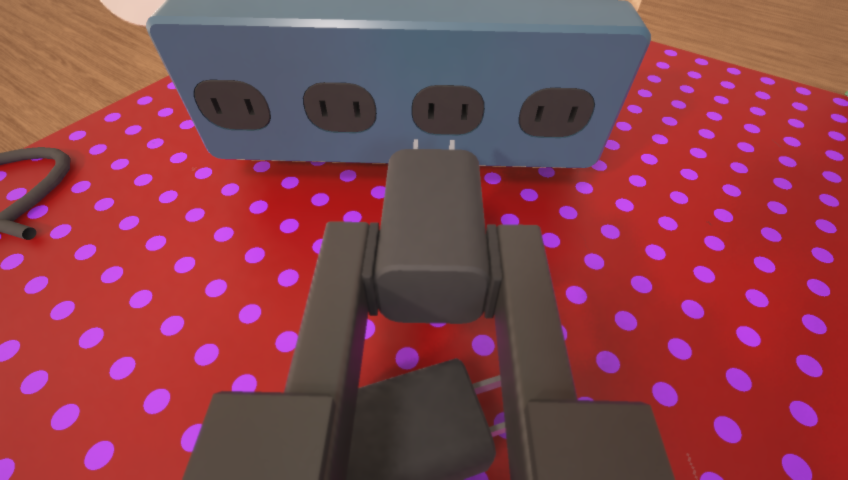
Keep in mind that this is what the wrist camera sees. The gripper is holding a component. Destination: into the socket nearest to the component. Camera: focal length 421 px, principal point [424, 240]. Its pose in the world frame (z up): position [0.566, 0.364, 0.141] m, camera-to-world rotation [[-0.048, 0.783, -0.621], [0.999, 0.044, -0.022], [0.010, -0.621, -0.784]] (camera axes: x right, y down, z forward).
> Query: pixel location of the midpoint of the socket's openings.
[447, 111]
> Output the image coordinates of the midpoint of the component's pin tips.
[433, 146]
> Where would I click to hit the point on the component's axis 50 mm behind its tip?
[432, 255]
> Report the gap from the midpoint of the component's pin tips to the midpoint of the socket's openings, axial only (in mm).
18.5 mm
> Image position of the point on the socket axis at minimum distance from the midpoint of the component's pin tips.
[448, 142]
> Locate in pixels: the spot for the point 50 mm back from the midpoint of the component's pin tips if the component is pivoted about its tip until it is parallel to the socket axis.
[431, 260]
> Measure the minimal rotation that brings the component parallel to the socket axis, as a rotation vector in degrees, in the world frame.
[0, 3, 0]
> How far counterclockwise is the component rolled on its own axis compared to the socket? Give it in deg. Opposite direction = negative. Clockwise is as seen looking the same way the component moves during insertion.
1
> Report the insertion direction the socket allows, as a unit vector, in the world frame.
[-1.00, -0.02, 0.00]
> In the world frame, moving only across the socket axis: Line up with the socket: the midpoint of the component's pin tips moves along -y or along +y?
+y
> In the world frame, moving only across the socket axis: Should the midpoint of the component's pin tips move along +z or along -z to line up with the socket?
+z
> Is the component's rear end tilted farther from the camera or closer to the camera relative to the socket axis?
Closer
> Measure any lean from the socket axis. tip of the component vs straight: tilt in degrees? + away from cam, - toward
+3°
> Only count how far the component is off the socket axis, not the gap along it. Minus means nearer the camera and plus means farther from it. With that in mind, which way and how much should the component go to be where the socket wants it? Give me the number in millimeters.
-1.7 mm
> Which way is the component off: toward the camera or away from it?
Away from the camera, 1.7 mm.
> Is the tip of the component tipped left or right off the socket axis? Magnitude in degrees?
0°
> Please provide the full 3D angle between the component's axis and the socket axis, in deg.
3°
